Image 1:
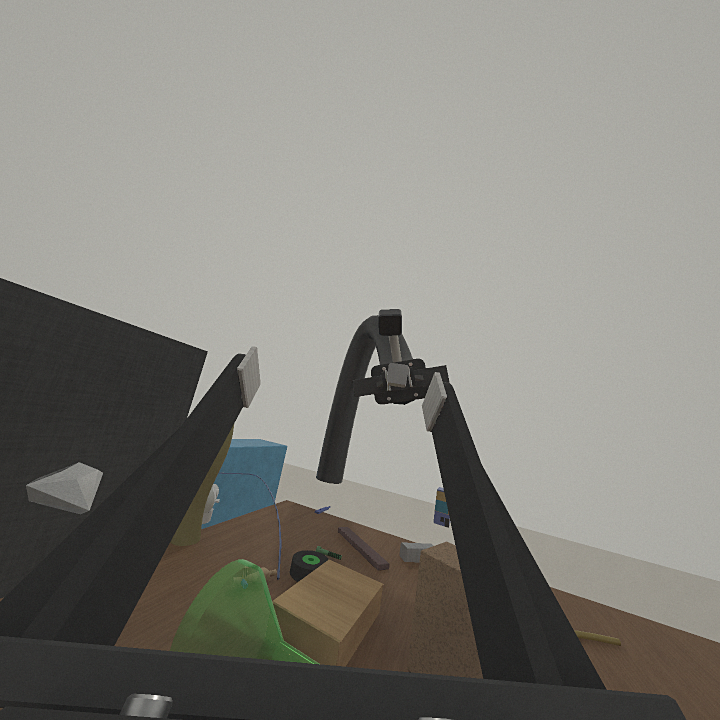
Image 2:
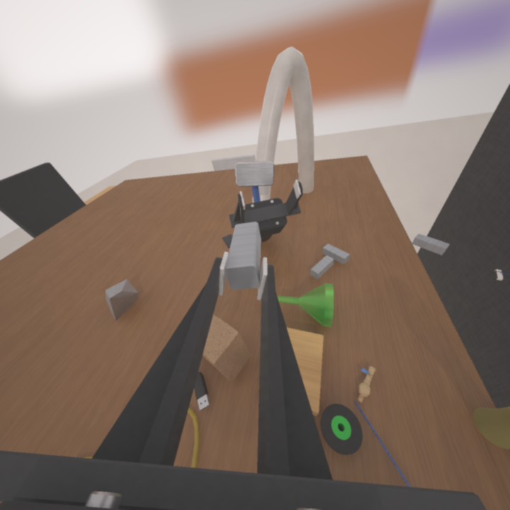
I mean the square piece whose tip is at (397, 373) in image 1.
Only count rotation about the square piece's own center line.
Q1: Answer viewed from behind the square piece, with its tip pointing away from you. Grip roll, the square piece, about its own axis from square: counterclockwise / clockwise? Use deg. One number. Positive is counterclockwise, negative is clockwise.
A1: 18
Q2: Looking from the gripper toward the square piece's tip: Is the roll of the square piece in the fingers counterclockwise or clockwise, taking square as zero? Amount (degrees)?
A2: Counterclockwise, 18 degrees
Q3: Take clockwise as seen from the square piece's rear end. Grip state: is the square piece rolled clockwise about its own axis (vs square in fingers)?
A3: No
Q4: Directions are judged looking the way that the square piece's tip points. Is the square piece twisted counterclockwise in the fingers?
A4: Yes
